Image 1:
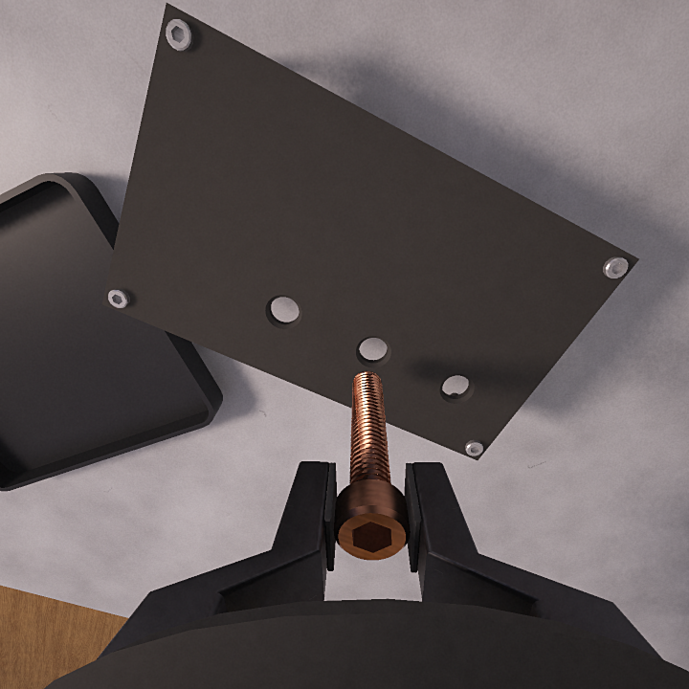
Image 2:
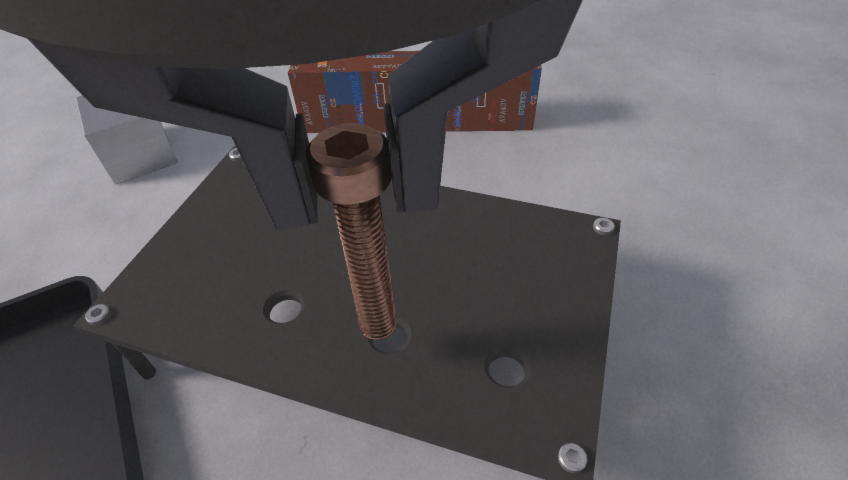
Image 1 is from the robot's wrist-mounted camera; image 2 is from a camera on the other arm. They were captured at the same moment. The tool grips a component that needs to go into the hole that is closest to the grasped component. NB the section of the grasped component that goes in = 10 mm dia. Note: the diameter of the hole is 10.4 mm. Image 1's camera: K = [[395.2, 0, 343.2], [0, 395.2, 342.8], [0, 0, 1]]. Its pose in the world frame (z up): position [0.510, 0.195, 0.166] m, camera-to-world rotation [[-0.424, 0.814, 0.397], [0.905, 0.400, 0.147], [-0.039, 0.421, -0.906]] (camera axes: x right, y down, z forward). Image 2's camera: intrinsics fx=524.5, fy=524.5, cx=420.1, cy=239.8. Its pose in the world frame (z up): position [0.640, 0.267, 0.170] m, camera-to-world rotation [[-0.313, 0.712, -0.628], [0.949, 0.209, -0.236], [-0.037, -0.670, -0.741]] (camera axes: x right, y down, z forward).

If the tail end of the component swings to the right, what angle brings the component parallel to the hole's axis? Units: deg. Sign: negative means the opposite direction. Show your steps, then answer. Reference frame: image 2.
Tip at [378, 325]
50 mm back along its center line: [354, 187]
If it were straight, that would be at [354, 187]
The difference has a component of 0.1 px to the right
At about 5.04 px/mm, that's 0.1 / 5.04 = 0.0 mm
Its tail end leans asin(0.0 / 50) = 0° that way
So: 0
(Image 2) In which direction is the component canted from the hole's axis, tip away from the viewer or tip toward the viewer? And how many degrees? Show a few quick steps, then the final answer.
Tip at [378, 325]
50 mm back along its center line: [354, 187]
If it were straight, that would be at [354, 187]
The difference has a component of 0.3 px away from the viewer
At about 3.33 px/mm, that's 0.3 / 3.33 = 0.1 mm
Its tail end leans asin(0.1 / 50) = 0° that way
So: 0°
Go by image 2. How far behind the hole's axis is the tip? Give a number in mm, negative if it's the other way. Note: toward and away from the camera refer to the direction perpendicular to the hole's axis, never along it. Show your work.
Image 2: tip at [378, 325], hole at [389, 334]
Image 1: tip at [367, 383], hole at [373, 352]
Let g be the gap along the axis, d the offset away from image 2's camera, and s the offset to the right in image 2
s ≈ -2.7 mm
In image 2 it looks 3.0 mm out along the axis: 0.53 g + 0.84 d + 0.01 s = 3.0
In image 1 it looks 10.3 mm out along the axis: 0.44 g - 0.9 d + 0.02 s = 10.3
Solving: g = 13.5 mm, d = -4.9 mm
So: -4.9
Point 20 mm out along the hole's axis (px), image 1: [375, 379]
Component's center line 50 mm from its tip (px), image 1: [370, 497]
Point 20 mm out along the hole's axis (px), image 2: [383, 294]
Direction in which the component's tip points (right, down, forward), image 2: [0.04, 0.67, 0.74]
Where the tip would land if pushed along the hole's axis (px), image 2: [382, 350]
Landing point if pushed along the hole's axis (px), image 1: [366, 364]
